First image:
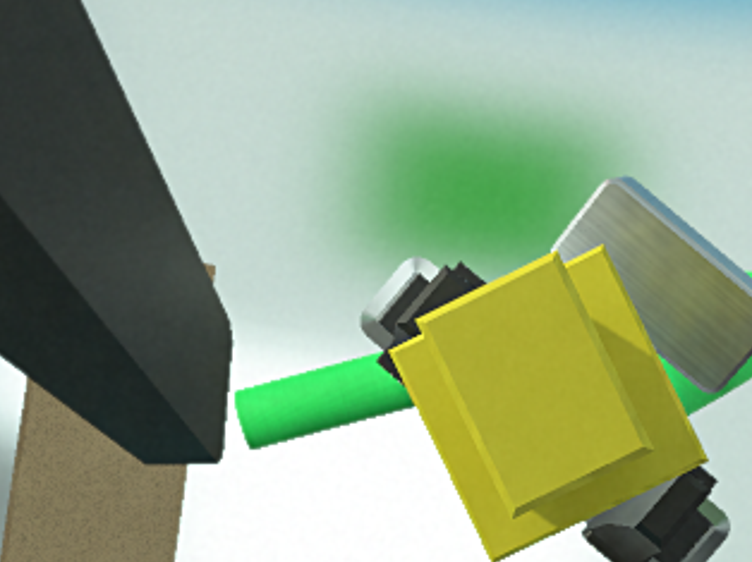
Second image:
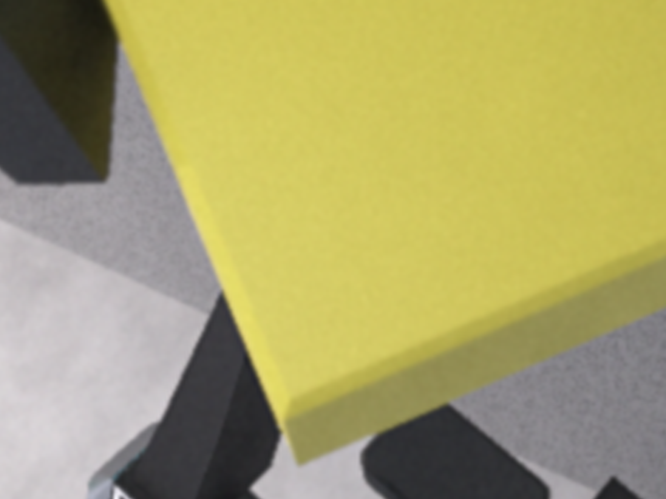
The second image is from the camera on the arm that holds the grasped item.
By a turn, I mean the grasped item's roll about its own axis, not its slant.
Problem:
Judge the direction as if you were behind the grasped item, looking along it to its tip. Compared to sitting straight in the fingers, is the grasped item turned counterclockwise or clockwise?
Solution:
Counterclockwise
